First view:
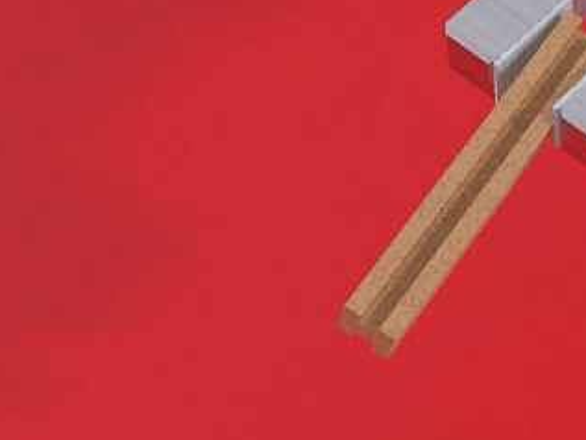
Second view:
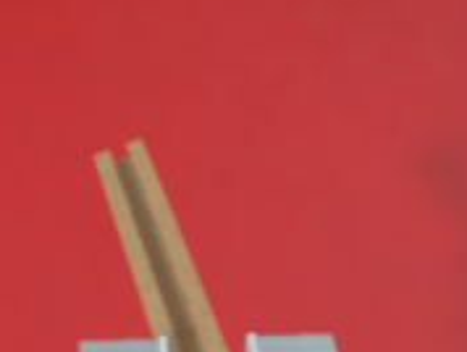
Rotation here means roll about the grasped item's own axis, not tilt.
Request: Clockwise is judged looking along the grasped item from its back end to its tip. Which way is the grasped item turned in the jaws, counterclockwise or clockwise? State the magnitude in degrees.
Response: 16 deg counterclockwise

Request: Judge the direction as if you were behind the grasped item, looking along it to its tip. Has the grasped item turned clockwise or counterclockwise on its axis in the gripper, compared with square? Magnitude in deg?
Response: 16 deg counterclockwise

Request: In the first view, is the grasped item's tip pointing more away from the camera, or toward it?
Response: Toward

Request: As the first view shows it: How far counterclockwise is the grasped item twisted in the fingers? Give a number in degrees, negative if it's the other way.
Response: -16

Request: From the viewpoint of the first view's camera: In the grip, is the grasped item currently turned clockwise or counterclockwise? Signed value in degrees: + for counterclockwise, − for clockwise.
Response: -16
